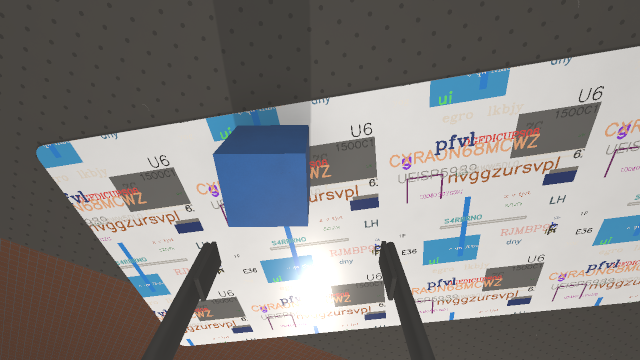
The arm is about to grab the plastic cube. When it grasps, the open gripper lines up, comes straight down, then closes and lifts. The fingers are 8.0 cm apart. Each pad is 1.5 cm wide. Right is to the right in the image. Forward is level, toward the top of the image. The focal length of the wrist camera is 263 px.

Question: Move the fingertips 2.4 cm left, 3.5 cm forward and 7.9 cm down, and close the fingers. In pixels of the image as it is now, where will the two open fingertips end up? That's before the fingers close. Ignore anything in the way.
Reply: (212, 132) and (327, 131)

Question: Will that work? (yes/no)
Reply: yes
